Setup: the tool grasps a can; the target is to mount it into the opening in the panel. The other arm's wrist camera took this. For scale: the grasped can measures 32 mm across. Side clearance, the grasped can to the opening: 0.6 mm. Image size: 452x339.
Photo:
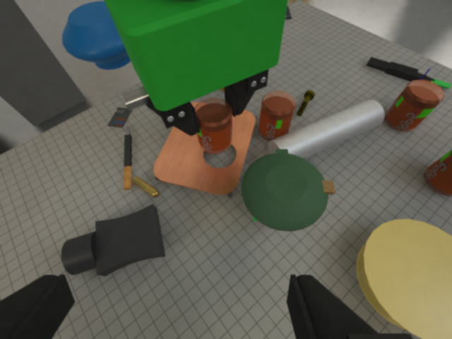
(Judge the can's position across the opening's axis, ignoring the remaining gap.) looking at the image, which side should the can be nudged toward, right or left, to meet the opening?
right

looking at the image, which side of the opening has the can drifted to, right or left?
left

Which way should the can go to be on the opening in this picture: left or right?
right

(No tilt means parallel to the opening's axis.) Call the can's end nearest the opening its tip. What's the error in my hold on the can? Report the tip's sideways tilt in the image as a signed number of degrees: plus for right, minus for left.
-2°

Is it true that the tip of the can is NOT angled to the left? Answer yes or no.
no

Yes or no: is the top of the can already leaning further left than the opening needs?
no

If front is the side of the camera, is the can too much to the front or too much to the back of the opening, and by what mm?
Too much to the back, 8 mm.

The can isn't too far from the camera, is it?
Yes, it is.

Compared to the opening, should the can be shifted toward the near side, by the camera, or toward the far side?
Toward the near side, 8 mm.
